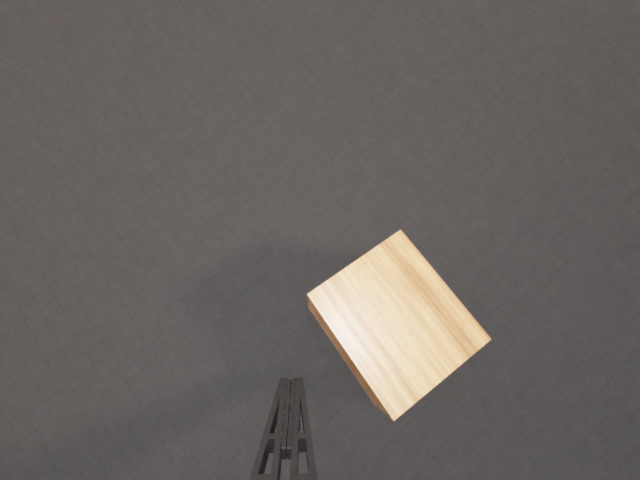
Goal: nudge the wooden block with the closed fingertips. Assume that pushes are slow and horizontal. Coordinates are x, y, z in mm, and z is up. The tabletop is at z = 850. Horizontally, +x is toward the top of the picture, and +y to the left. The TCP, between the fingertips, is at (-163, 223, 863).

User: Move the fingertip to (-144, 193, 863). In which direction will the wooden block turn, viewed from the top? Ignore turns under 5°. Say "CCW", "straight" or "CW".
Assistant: straight
